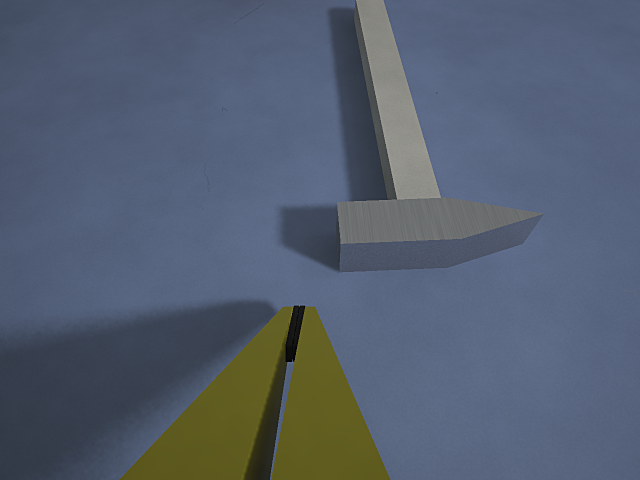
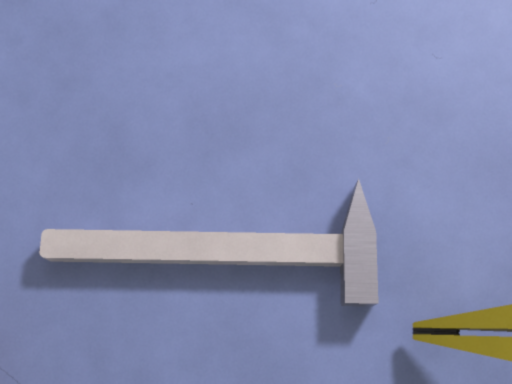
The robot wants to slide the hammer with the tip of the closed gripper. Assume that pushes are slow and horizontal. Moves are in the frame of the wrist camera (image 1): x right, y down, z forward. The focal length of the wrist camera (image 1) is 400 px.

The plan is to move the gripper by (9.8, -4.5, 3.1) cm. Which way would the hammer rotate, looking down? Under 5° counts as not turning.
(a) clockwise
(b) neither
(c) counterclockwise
c

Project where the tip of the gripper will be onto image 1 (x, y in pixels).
(524, 197)

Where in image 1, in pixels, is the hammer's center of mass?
(411, 207)

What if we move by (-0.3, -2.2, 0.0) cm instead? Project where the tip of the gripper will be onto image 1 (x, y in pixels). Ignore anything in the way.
(292, 250)
